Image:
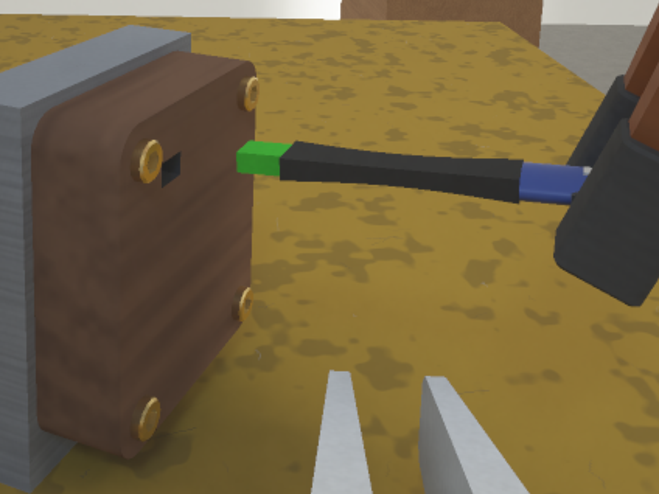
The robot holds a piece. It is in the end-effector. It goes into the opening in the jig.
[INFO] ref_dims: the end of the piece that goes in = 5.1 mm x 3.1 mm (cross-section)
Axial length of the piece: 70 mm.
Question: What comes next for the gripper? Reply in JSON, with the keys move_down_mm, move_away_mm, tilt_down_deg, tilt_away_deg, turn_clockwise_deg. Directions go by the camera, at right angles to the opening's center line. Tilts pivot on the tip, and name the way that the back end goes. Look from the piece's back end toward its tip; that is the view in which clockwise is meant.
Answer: {"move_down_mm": 3.8, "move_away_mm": -3.1, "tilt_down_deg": 5, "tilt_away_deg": 0, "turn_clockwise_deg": 1}

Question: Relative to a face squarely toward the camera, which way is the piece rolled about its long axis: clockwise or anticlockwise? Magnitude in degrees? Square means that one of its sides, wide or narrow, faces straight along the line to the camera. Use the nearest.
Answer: Anticlockwise, 22 degrees

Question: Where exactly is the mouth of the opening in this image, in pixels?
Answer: x=171, y=169

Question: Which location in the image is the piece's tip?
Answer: x=242, y=156

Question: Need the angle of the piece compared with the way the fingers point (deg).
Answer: 64 degrees

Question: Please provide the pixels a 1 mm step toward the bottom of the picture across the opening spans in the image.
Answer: 6.9

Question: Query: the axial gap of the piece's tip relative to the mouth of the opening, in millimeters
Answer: 9.5 mm

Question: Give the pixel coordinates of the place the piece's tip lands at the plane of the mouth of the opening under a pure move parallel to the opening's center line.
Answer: x=185, y=145

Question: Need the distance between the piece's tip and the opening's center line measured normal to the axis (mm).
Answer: 4.9 mm
